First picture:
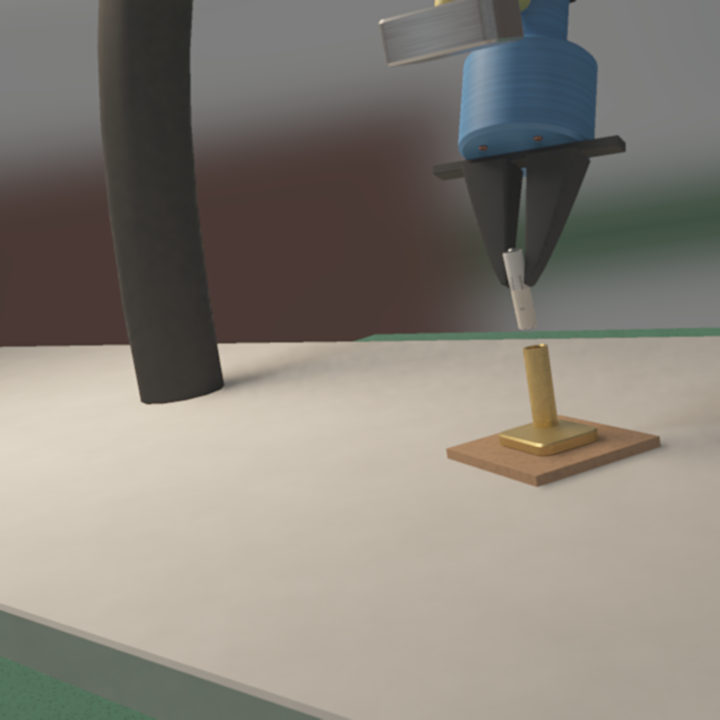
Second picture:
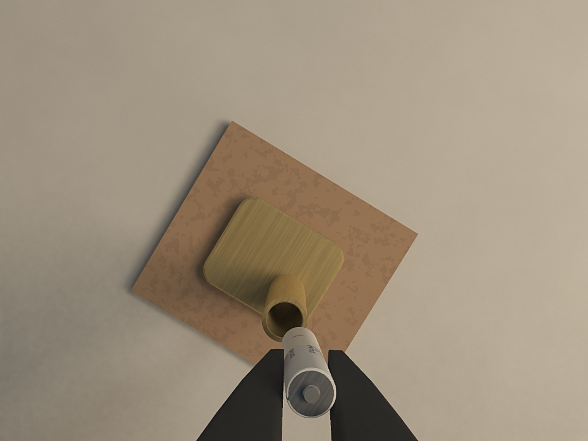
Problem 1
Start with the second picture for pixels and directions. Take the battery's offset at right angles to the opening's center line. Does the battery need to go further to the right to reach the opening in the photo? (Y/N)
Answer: N
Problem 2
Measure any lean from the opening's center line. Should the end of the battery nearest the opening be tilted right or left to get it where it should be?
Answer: right
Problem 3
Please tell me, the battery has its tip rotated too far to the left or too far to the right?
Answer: Too far to the left.
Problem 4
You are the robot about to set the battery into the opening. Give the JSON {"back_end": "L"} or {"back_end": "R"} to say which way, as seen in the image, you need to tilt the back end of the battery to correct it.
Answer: {"back_end": "L"}
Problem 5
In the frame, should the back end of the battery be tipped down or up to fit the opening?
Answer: down
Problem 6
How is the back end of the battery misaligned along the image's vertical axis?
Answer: Tilted up
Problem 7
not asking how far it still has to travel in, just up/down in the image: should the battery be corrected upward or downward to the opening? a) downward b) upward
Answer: b
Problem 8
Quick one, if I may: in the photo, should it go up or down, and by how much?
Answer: Up, 4.6 mm
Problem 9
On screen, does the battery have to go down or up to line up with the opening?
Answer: Up
